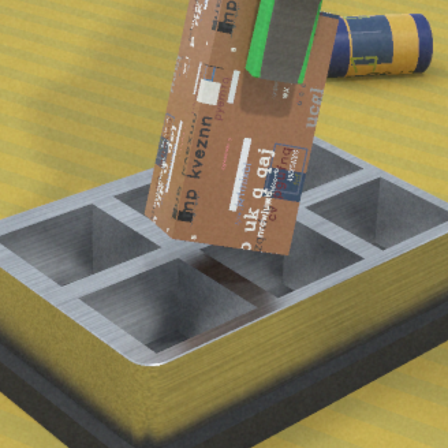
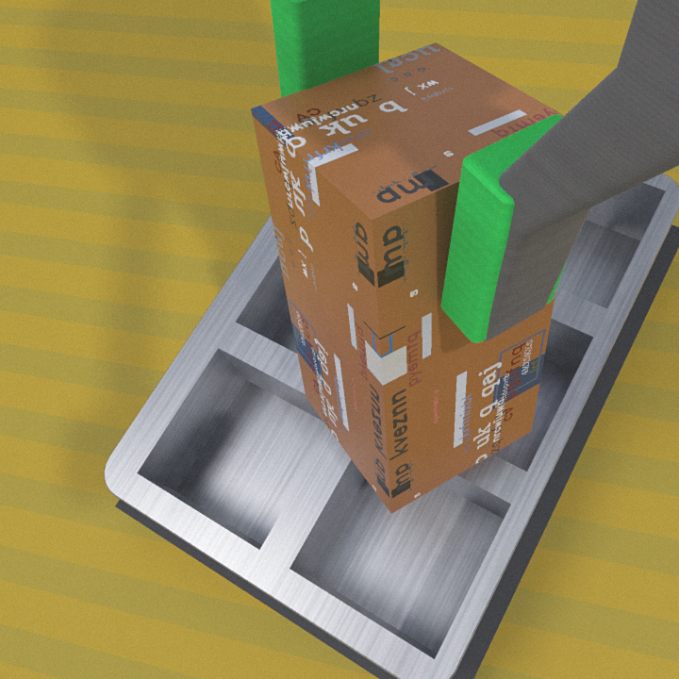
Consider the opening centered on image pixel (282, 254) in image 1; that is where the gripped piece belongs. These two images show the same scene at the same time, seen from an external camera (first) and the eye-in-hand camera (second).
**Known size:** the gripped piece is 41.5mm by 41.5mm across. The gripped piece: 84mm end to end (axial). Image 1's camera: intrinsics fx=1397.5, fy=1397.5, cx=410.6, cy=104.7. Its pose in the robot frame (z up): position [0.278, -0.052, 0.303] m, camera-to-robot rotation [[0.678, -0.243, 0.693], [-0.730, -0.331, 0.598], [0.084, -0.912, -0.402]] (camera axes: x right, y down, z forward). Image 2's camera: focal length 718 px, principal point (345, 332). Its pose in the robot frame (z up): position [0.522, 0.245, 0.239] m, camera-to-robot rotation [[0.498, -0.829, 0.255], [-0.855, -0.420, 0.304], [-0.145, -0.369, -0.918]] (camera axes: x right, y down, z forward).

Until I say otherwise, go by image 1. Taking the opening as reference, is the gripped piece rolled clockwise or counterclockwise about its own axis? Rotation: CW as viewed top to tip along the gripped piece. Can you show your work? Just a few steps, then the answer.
Across its tip, its midline runs from (157, 226) to (270, 242)
Matched to the opening, that would run from (170, 232) to (256, 236)
So it's rolled about 26° clockwise
Final answer: Clockwise
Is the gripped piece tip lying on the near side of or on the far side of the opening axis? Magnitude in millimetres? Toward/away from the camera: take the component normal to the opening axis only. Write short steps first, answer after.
Image 1: tip at (214, 234), opening at (282, 254)
Image 2: tip at (414, 414), opening at (489, 368)
Let g be the gap along the axis, d the offset away from image 1's camera, and s the offset to the right in image 1
s ≈ -24.3 mm
In image 1 it looks 5.8 mm out along the axis: 0.86 g + 0.5 d + 0.01 s = 5.8
In image 2 it looks -14.2 mm out along the axis: 0.33 g + 0.83 d + 0.45 s = -14.2
Solving: g = 12.1 mm, d = -8.8 mm
Final answer: Near side, 8.8 mm
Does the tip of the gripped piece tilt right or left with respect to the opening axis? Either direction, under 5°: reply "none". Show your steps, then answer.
Tip at (214, 234)
50 mm back along its center line: (244, 95)
If it were straight, that would be at (218, 104)
The difference has a component of 24.1 px right
At about 2.93 px/mm, that's 24.1 / 2.93 = 8.2 mm
Its top leans asin(8.2 / 50) = 9° that way, so its tip points left
Final answer: Left
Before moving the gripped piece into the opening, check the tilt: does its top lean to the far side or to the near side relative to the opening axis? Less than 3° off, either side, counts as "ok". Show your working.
If it were straight, the gripped piece would be seen about 61° from end-on
It's seen about 81° from end-on
Its top leans 81 - 61 = 20° to the far side, so its tip points to the near side
Final answer: Far side
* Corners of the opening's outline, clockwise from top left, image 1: (199, 249), (286, 214), (365, 258), (278, 298)
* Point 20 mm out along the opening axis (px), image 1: (285, 205)
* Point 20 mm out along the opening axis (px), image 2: (492, 342)
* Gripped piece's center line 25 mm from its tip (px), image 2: (413, 348)
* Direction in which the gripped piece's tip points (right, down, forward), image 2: [0.08, 0.69, 0.72]
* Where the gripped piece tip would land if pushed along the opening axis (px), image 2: (417, 425)
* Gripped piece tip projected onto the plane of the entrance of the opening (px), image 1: (213, 264)
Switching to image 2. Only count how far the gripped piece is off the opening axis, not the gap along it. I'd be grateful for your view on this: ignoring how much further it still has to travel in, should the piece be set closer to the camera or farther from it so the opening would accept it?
farther
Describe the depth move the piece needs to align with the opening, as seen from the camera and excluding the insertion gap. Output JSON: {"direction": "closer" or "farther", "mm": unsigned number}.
{"direction": "farther", "mm": 16.3}
